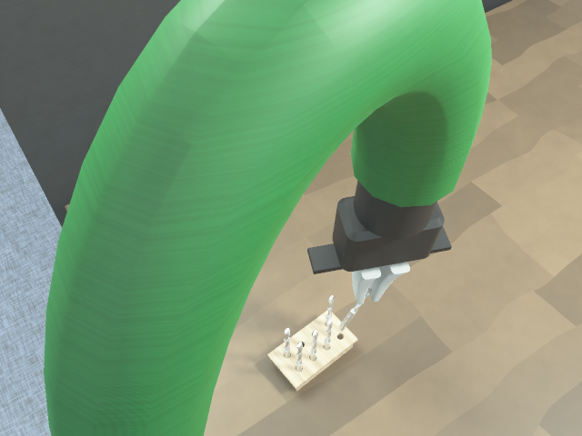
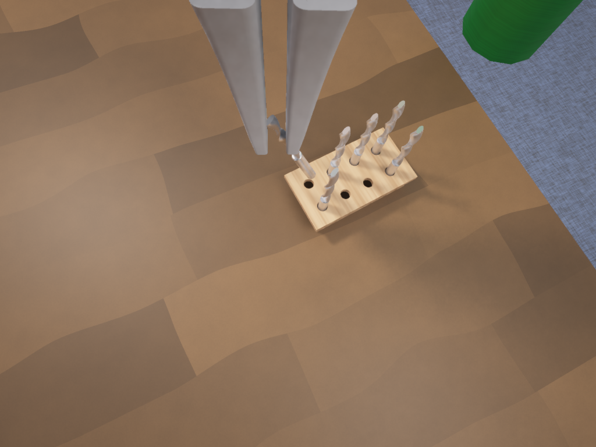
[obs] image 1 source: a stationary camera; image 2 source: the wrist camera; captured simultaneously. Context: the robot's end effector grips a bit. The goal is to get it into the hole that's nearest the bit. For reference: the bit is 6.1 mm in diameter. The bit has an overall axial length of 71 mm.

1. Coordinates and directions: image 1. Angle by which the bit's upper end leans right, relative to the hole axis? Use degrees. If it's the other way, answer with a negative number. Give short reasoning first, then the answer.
Bottom at (340, 328)
50 mm back along its center line: (361, 300)
If it were straight, that would be at (344, 303)
The difference has a component of 16.3 px right
At about 1.06 px/mm, that's 16.3 / 1.06 = 15.4 mm
Its upper end leans asin(15.4 / 50) = 18° that way, so its bottom points left
Answer: 18
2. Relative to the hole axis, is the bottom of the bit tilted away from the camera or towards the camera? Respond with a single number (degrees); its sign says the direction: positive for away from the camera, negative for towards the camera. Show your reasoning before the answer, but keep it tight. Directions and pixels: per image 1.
Bottom at (340, 328)
50 mm back along its center line: (361, 300)
If it were straight, that would be at (344, 303)
The difference has a component of 8.4 px away from the camera
At about 0.91 px/mm, that's 8.4 / 0.91 = 9.2 mm
Its upper end leans asin(9.2 / 50) = 11° that way, so its bottom points towards the camera
Answer: -11
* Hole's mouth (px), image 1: (340, 336)
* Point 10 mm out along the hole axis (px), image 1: (341, 331)
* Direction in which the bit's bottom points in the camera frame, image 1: [-0.33, 0.68, 0.66]
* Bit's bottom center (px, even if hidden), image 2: (311, 175)
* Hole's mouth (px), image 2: (308, 183)
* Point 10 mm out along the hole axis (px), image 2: (310, 177)
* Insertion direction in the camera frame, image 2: [-0.05, 0.29, 0.96]
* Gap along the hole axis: 15.4 mm
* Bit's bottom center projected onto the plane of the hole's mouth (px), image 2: (309, 184)
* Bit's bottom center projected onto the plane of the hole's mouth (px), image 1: (339, 335)
